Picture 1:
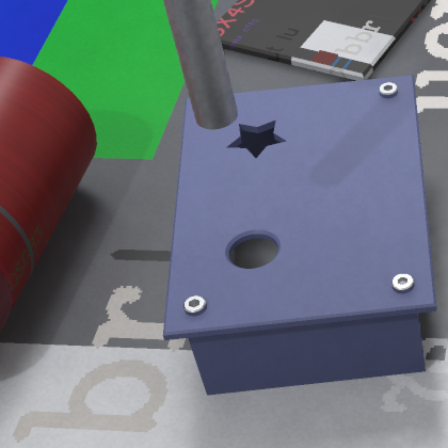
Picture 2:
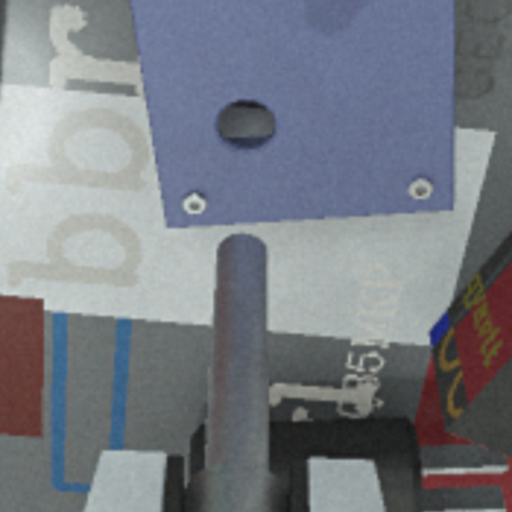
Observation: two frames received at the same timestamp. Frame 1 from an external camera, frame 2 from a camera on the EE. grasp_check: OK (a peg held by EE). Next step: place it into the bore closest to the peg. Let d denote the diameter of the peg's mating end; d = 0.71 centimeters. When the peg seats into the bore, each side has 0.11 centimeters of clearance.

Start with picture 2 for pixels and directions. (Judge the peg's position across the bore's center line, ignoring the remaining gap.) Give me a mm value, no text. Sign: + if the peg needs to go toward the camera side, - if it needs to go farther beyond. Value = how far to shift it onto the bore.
0.8
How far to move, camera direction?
0.8 mm toward the camera.
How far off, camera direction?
0.8 mm too far from the camera.
